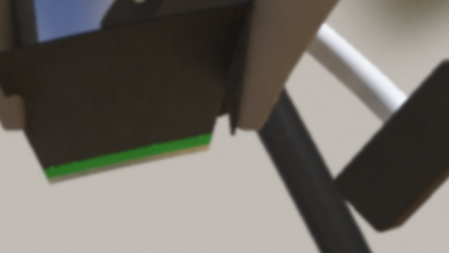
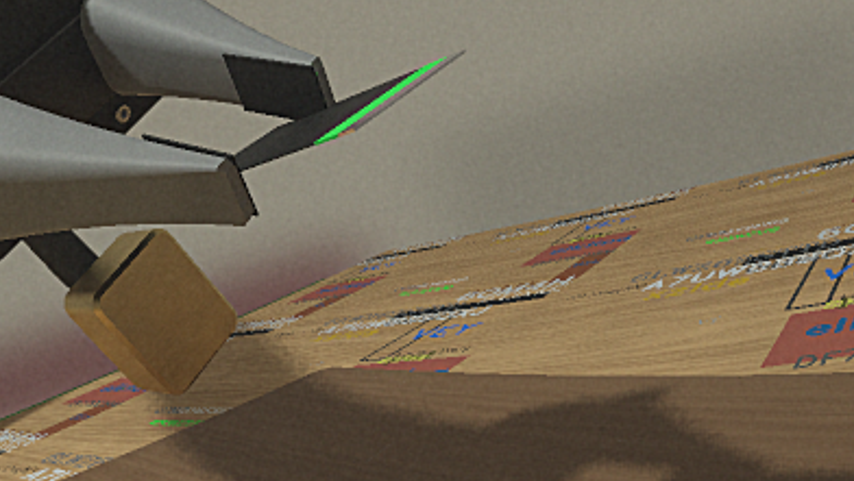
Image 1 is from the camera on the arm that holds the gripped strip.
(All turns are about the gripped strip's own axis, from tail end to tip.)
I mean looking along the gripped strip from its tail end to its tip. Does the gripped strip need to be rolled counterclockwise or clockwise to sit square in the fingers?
clockwise
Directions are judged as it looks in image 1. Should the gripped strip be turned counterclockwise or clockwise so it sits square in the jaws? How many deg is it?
clockwise, 13°
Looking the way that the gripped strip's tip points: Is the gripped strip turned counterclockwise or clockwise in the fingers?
counterclockwise
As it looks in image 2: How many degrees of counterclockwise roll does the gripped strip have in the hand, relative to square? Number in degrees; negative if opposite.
-13
